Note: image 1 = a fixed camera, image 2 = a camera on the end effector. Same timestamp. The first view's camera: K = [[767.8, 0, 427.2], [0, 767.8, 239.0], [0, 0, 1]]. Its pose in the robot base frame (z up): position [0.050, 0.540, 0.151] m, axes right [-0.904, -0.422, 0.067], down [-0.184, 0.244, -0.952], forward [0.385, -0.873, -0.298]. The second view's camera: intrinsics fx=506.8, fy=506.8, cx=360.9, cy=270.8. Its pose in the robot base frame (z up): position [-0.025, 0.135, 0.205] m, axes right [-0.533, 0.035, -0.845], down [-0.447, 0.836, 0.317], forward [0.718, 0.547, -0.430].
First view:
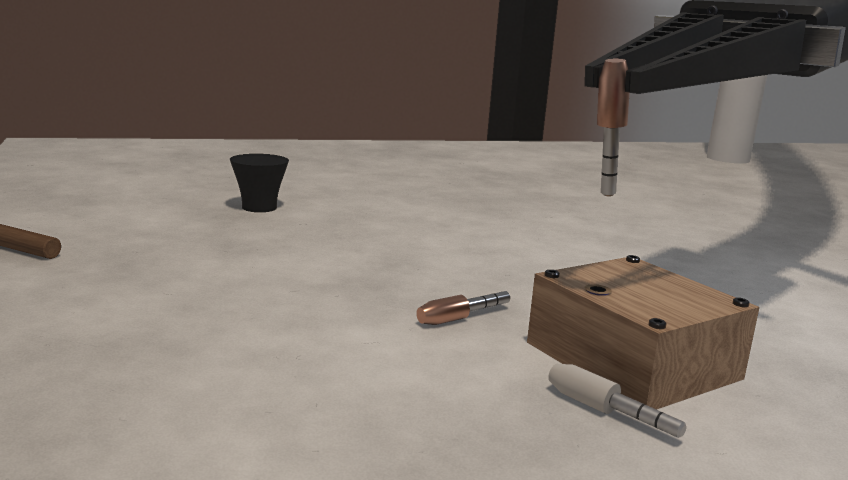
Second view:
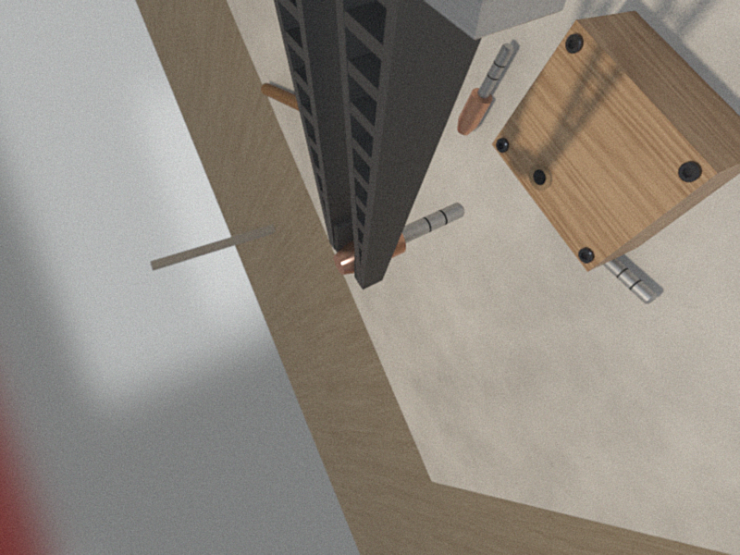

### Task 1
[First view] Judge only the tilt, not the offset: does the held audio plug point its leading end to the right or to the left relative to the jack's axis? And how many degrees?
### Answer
right, 4°

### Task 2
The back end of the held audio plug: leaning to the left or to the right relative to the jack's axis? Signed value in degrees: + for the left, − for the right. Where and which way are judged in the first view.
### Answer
4

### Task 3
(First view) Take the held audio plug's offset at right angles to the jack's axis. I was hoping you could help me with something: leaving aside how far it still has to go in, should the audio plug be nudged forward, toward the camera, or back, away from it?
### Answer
back

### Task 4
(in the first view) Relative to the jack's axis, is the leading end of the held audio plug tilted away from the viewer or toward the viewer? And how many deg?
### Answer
away, 7°

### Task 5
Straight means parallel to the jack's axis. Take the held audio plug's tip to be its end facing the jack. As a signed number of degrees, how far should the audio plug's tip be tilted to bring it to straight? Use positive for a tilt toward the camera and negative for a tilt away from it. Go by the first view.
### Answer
+7°
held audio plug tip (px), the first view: [608, 194]
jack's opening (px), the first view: [598, 289]
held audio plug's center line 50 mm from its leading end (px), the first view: [614, 73]
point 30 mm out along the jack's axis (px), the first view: [607, 223]
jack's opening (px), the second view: [539, 177]
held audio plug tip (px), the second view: [461, 208]
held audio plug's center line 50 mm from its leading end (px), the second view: [351, 259]
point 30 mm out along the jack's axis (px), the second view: [487, 195]
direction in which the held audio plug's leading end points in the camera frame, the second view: [0.86, -0.40, 0.31]
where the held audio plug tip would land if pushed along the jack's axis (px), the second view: [536, 182]
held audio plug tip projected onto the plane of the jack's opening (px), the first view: [594, 290]

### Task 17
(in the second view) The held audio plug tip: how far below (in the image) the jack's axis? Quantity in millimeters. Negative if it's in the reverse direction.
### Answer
1.7

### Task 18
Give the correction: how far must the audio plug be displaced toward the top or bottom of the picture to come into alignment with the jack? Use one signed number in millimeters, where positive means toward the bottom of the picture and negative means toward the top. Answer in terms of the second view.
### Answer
-1.7 mm
